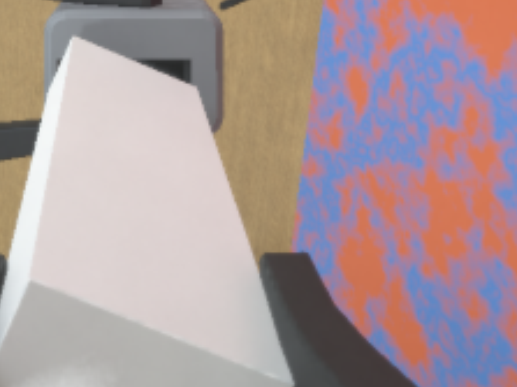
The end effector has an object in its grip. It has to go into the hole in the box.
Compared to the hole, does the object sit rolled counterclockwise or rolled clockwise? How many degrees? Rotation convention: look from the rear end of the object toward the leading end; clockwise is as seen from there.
24 degrees clockwise
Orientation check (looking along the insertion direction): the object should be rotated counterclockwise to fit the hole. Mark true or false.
True
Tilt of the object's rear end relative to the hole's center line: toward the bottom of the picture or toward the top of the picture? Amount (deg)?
5 degrees down
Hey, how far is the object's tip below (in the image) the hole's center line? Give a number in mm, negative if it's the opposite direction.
-2.1
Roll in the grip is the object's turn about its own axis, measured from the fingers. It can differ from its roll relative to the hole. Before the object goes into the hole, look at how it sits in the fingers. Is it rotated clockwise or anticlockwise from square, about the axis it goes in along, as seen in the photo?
It's rotated clockwise from square.
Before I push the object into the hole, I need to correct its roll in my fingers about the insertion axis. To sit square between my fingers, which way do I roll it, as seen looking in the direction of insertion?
Counterclockwise
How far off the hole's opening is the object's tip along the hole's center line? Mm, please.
Can't tell exactly when looking along the axis: roughly 4 to 29 mm. A side view would help.
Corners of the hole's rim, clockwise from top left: [57, 59], [191, 58], [191, 123], [57, 123]
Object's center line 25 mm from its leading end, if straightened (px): [121, 111]
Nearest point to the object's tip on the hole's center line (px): [124, 97]
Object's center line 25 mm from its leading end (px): [124, 121]
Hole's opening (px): [124, 91]
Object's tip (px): [122, 89]
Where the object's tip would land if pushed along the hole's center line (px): [123, 83]
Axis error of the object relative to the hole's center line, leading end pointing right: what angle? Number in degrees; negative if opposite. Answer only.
-1
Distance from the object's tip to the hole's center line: 2.1 mm
